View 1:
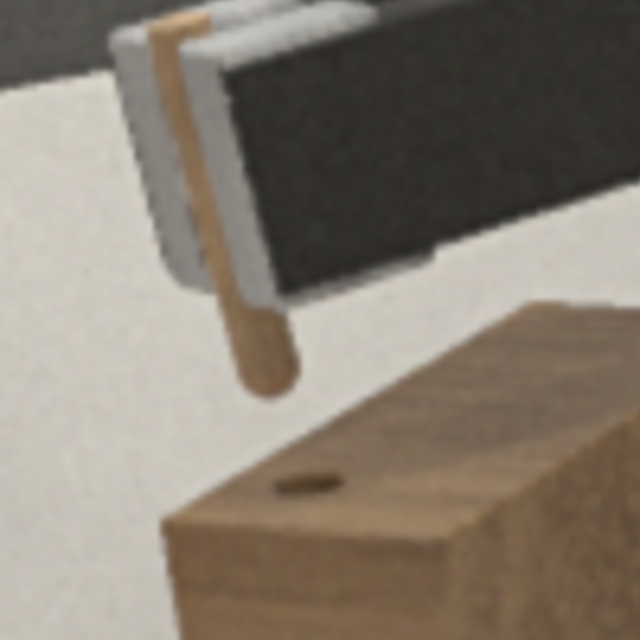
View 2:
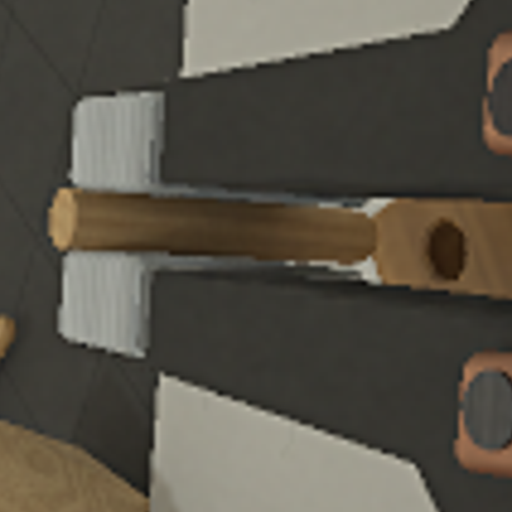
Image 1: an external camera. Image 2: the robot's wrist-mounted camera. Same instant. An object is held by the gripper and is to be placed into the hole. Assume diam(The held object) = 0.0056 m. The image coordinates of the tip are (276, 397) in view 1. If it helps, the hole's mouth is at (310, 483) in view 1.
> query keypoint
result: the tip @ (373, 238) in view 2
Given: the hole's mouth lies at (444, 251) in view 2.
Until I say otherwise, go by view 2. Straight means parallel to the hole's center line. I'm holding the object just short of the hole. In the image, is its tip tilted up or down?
Down
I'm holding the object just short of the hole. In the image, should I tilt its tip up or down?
Up
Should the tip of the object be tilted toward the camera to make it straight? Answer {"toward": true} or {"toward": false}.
{"toward": false}
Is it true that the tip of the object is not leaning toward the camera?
No
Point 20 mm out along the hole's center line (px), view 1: (274, 265)
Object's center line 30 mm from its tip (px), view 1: (188, 65)
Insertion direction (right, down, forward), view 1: [0.07, 0.92, 0.39]
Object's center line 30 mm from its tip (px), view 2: (101, 221)
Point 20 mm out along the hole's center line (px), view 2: (278, 261)
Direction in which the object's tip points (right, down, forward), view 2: [0.94, 0.04, 0.34]
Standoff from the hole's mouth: 7.9 mm
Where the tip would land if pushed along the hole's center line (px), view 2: (436, 234)
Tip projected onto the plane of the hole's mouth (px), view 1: (290, 482)
